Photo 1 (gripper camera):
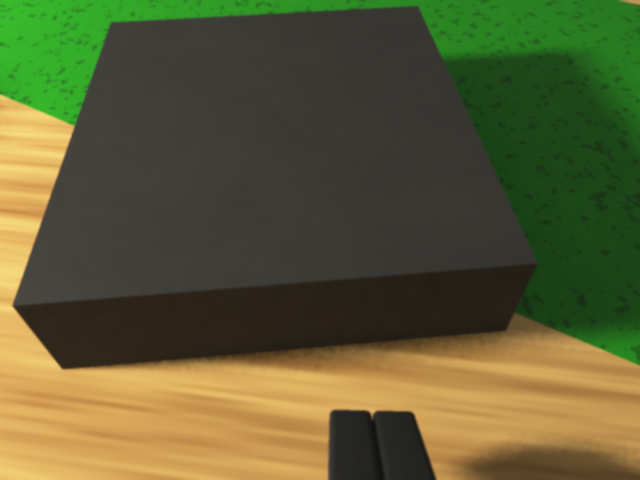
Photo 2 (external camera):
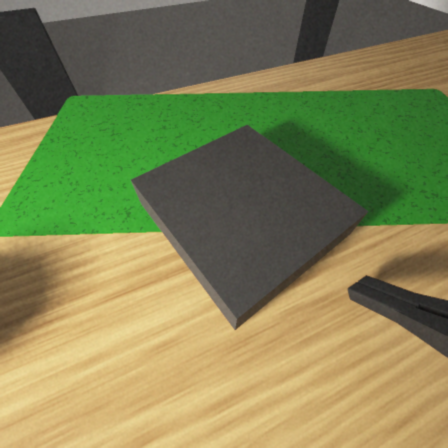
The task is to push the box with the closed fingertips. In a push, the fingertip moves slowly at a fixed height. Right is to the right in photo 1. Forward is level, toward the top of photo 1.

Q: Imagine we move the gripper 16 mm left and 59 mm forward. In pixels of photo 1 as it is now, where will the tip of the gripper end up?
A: (309, 248)

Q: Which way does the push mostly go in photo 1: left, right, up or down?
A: up

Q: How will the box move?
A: It slides along with almost no turn.

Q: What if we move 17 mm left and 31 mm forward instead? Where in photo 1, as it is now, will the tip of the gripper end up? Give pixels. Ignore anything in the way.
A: (305, 324)

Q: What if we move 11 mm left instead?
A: (328, 431)

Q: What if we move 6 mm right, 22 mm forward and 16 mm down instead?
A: (382, 379)
